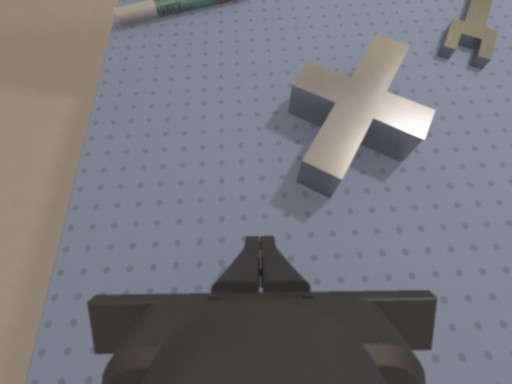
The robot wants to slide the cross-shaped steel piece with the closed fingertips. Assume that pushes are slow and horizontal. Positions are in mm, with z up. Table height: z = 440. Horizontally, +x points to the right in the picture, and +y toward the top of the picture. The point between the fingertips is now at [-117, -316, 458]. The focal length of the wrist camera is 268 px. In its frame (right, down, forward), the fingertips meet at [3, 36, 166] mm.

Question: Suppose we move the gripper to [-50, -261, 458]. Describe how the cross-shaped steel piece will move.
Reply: It slides, and turns counterclockwise by about 15° (seen from above).

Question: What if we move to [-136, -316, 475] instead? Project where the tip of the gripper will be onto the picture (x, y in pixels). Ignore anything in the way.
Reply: [225, 243]
